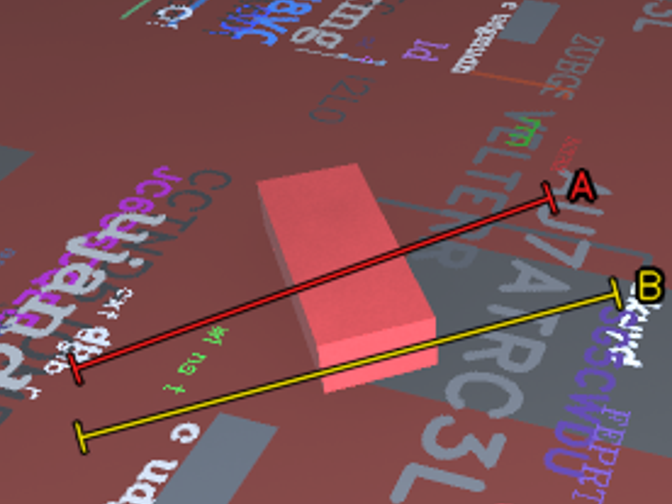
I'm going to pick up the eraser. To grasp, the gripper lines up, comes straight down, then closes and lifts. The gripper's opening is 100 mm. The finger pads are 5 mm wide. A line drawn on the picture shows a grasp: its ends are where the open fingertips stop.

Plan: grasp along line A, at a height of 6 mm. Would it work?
Yes.
